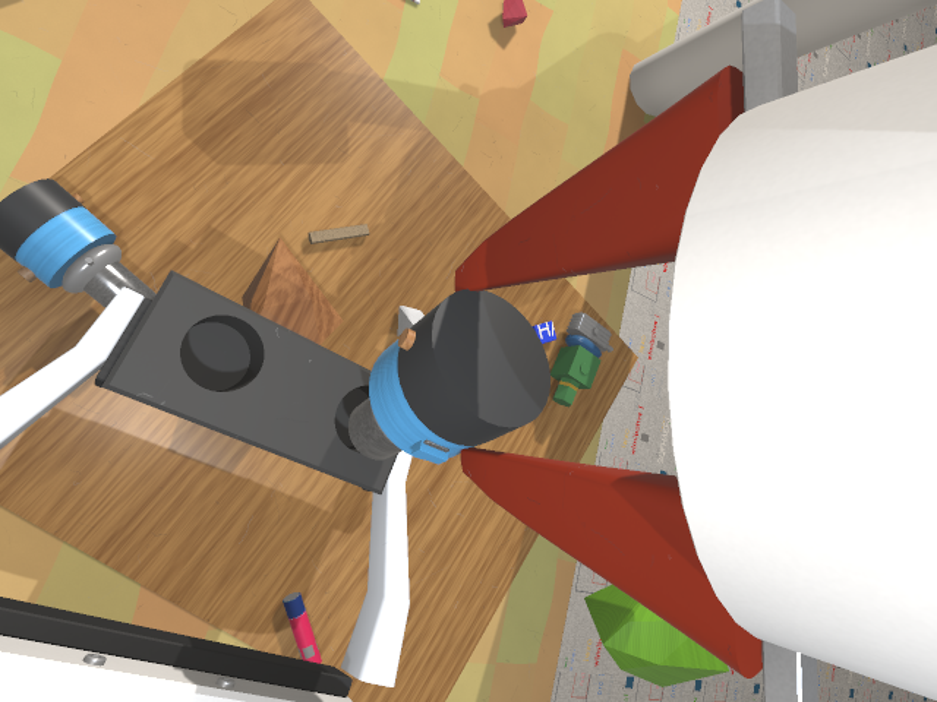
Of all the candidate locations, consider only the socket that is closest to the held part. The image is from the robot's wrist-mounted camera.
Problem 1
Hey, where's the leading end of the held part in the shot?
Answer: (375, 430)
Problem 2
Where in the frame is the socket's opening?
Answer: (367, 419)
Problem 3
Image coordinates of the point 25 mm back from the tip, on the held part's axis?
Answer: (411, 407)
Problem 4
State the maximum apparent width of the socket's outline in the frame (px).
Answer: 68
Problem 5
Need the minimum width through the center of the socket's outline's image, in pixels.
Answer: 63
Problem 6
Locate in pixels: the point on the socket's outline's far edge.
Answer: (398, 423)
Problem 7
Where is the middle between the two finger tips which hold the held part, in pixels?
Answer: (462, 370)
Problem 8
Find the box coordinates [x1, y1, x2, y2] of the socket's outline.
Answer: [334, 385, 398, 453]
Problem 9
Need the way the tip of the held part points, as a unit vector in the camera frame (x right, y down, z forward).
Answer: [-0.60, 0.39, 0.70]
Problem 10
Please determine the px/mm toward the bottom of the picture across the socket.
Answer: 2.8
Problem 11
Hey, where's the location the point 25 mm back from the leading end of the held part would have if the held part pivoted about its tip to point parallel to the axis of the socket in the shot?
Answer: (406, 436)
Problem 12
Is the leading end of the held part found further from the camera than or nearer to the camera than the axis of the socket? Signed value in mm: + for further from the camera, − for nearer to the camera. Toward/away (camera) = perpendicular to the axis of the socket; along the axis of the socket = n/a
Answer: 1.0
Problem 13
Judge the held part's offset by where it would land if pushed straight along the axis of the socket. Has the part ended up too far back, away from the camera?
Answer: Yes
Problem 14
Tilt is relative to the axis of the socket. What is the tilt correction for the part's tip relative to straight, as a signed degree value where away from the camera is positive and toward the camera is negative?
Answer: +2.8°
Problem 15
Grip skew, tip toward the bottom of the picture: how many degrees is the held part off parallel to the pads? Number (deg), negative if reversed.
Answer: 21.7
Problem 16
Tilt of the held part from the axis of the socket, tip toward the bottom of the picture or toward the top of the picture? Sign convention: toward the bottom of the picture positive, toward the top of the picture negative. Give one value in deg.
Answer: 21.2
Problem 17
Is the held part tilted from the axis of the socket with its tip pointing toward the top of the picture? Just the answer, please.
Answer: no
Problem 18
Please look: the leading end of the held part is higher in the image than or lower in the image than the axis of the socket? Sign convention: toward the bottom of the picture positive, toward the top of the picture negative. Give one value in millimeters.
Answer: 3.6
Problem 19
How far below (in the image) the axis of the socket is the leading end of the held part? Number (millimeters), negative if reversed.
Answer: 3.6
